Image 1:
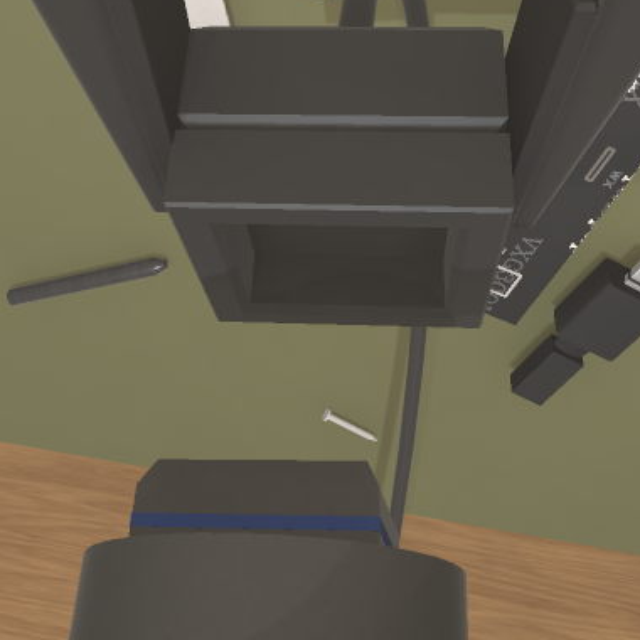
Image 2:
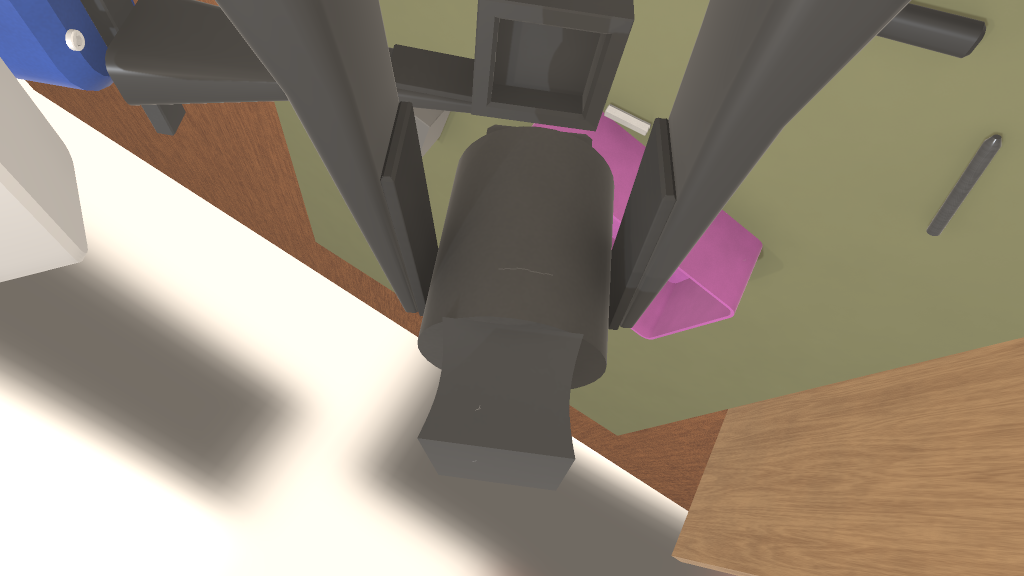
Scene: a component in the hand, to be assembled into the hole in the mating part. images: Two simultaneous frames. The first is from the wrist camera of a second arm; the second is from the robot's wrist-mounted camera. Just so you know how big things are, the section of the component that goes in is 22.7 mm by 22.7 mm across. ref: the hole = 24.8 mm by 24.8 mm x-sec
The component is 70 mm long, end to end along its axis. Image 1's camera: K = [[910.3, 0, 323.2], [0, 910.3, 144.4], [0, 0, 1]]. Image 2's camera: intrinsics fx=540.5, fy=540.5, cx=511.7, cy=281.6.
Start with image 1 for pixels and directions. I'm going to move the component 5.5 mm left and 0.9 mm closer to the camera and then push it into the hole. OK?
No. That move goes the wrong way. Tilt the component's rear end 3° farther from the camera, pivoting on its tip. Twist it 5° clockwise, as seen from its rear end. Shift the component 5.5 mm right and 0.9 mm closer to the camera. Then slide it straight in.
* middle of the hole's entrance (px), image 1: (342, 275)
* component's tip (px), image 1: (280, 485)
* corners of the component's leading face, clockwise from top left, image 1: (158, 459), (367, 460), (386, 508), (210, 505)
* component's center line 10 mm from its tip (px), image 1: (273, 592)
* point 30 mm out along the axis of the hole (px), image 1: (331, 560)
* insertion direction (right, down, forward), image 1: [0.05, -0.86, 0.50]
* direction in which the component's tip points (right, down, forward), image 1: [0.04, -0.83, 0.55]
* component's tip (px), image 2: (537, 160)
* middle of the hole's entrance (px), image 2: (544, 73)
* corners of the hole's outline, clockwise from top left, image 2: (498, 21), (606, 37), (582, 116), (490, 104)
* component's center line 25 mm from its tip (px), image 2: (525, 249)
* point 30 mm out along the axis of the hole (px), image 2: (538, 167)
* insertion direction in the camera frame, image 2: [0.07, -0.88, 0.48]
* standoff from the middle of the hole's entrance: 23.2 mm
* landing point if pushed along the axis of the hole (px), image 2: (542, 91)
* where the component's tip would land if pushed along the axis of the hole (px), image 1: (294, 275)
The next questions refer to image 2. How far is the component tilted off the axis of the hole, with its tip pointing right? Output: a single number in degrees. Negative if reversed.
3
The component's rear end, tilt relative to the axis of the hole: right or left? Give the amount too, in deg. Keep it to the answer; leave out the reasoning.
3° left
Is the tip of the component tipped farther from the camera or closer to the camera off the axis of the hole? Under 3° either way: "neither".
neither
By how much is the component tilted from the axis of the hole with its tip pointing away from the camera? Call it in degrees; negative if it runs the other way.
1
